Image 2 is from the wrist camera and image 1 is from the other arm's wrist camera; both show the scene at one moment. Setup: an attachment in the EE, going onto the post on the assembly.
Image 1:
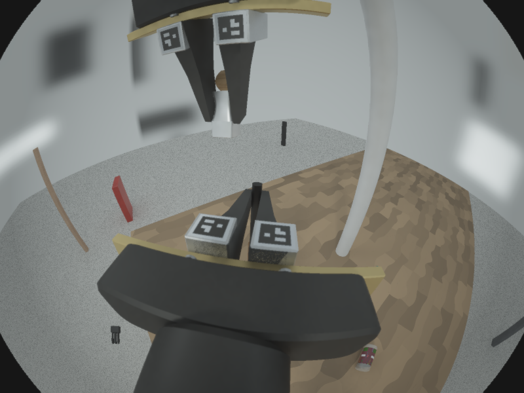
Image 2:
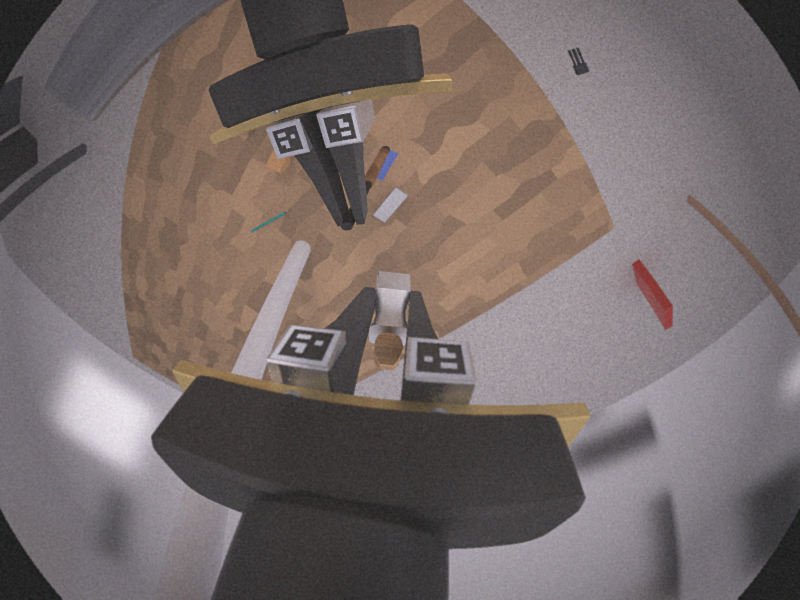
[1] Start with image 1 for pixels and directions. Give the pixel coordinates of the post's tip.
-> (257, 184)
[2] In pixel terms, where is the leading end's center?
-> (226, 135)
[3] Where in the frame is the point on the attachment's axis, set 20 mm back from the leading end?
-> (226, 108)
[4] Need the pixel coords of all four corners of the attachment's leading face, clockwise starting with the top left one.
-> (211, 137), (221, 133), (241, 134), (231, 138)
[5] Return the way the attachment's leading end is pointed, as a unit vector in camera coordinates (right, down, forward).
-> [-0.04, 0.86, 0.50]
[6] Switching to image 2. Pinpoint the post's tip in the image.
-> (346, 226)
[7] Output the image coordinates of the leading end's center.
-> (392, 282)
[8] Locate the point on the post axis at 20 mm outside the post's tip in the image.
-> (337, 247)
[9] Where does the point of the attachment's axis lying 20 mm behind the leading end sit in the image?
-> (390, 314)
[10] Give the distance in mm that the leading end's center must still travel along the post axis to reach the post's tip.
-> 26 mm
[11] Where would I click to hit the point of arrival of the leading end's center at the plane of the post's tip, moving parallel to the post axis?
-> (397, 252)
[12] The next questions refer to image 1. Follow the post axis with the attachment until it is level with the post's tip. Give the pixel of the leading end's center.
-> (226, 167)
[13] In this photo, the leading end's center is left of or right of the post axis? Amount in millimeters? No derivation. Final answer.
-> 22 mm left
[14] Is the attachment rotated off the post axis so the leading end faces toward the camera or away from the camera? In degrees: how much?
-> 5° toward
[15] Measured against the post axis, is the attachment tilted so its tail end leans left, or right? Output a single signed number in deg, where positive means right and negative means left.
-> -2
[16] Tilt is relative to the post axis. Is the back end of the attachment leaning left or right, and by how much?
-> Left, 2°
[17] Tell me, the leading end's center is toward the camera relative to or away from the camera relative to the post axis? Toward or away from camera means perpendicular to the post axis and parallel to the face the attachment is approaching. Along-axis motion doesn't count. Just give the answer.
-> away
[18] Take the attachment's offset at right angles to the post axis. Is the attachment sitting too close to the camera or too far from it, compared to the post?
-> Too far
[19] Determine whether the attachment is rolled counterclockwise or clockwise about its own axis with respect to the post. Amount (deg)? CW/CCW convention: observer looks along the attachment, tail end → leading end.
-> 17° clockwise
